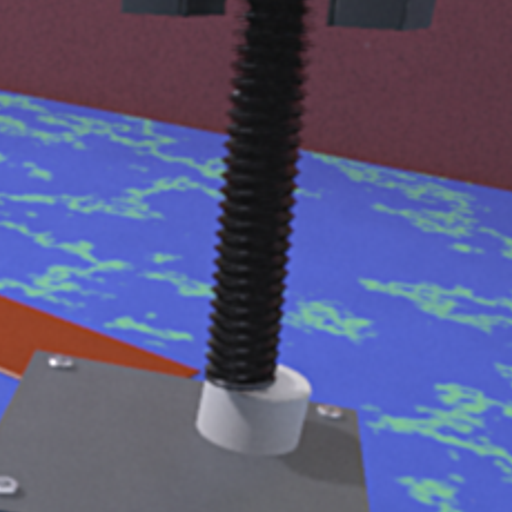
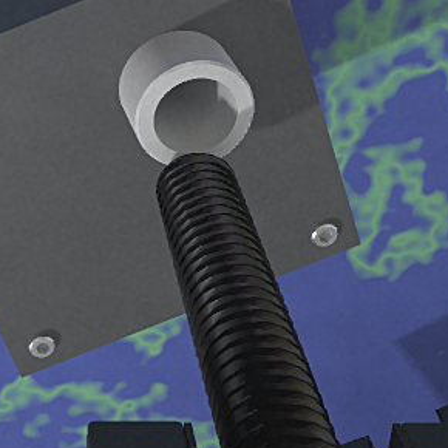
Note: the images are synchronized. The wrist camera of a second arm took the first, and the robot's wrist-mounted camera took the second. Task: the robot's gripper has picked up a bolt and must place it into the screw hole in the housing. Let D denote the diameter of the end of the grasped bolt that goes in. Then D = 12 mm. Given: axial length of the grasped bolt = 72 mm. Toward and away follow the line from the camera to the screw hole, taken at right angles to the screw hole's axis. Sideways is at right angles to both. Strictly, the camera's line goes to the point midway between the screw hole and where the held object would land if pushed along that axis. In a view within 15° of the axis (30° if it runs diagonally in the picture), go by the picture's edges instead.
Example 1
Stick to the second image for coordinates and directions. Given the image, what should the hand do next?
Swing the bolt's back end 6° right and 4° to the far side, pivoting on its tip. Move the bolt 4.9 mm right and 8.7 mm to the near side. Then guide it straight in.
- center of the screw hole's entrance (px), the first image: (259, 378)
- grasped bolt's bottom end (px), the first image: (239, 380)
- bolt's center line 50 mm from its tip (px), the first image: (273, 32)
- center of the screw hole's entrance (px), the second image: (195, 116)
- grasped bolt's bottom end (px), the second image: (195, 185)
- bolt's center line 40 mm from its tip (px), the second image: (259, 385)
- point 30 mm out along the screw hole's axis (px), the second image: (271, 244)
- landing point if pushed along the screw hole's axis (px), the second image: (190, 175)
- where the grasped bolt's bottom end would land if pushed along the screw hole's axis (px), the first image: (236, 395)
